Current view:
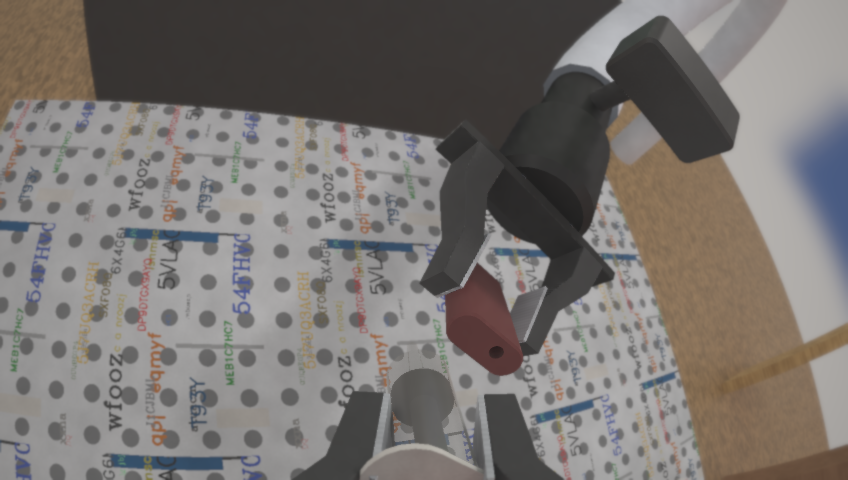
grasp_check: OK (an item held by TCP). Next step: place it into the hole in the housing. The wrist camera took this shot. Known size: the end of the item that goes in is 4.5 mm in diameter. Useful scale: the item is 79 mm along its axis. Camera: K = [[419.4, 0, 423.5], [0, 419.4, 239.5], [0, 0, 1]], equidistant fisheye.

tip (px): x=412, y=346
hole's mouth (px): x=496, y=352
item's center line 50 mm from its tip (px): x=432, y=452
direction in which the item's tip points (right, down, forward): [-0.12, -0.31, 0.94]
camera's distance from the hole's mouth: 15.1 cm
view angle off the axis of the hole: 35°
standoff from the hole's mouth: 2 mm
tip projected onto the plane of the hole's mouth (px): x=412, y=342
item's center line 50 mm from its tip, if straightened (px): x=401, y=454

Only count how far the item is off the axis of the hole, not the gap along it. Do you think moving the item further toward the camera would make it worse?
Yes

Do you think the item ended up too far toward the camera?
Yes

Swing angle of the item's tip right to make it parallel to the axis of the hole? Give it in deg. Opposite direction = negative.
+9

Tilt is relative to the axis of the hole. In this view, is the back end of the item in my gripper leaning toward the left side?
No
